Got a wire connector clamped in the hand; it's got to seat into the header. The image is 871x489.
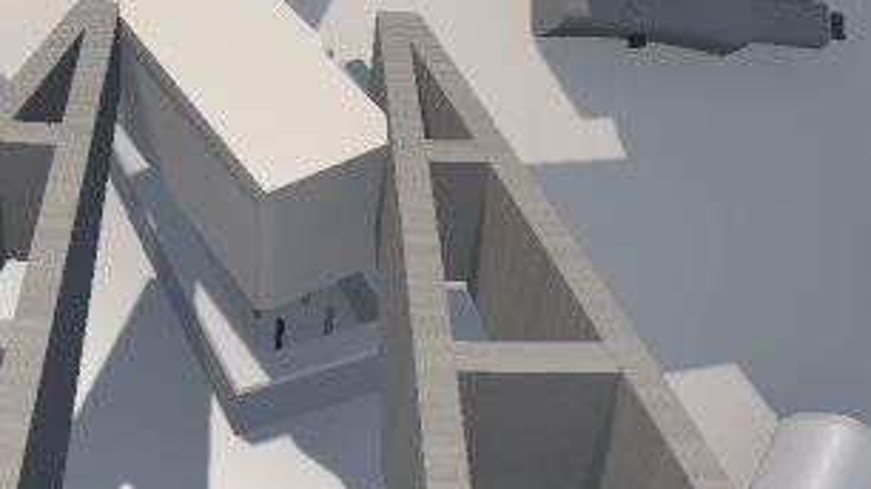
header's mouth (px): (254, 215)
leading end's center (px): (228, 171)
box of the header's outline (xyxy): [137, 99, 389, 355]
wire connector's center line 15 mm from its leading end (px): (228, 65)
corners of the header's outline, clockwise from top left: (137, 126), (251, 99), (389, 316), (258, 355)
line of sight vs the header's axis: 46°
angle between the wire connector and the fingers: 87°
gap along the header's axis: 11 mm
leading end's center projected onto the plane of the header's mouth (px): (226, 245)
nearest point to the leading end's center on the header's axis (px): (258, 141)
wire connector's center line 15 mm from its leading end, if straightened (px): (231, 62)

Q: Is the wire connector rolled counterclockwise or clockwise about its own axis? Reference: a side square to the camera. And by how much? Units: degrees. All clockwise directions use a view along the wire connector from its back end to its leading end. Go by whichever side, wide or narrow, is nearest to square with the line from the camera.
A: counterclockwise, 29°

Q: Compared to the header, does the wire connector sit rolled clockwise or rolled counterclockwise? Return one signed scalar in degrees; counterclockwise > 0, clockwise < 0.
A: +8

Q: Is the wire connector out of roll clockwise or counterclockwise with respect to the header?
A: counterclockwise

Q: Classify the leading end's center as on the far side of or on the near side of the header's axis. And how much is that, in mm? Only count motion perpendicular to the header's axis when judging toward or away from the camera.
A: near side, 5 mm

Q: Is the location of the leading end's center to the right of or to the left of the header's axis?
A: left

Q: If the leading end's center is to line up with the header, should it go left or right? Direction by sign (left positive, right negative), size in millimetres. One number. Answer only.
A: -3

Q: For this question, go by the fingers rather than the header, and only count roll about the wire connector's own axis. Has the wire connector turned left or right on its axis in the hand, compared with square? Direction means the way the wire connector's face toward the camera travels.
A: right
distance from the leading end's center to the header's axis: 6 mm
